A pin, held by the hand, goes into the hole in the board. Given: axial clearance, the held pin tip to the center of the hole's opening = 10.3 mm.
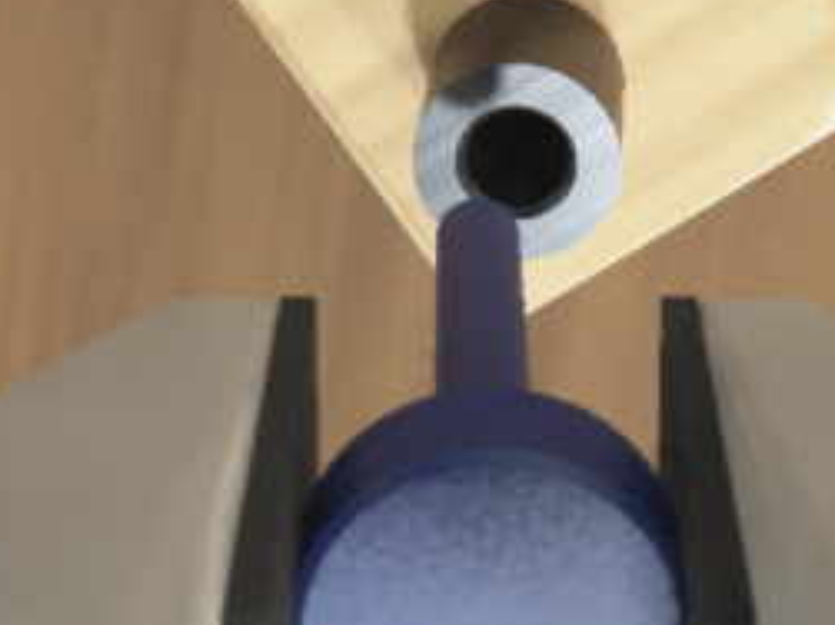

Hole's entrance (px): (516, 162)
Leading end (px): (477, 237)
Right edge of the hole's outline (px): (568, 171)
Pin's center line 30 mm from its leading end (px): (489, 596)
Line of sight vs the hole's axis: 24 deg
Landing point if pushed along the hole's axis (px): (492, 152)

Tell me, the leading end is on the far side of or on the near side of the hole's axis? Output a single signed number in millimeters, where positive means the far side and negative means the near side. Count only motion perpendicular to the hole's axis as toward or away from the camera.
-0.4
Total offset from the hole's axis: 1.4 mm
